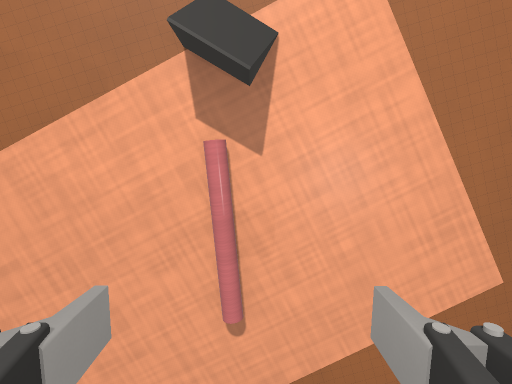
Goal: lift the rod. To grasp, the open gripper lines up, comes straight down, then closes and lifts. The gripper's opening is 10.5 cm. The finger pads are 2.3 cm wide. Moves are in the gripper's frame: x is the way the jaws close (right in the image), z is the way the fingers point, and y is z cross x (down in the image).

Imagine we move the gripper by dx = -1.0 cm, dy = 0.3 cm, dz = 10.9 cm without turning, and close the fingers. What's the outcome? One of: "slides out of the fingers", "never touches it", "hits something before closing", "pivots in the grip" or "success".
success

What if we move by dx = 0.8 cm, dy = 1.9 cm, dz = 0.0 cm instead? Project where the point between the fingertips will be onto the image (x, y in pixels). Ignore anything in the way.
(262, 355)

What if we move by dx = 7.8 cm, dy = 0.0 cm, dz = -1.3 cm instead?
(457, 333)
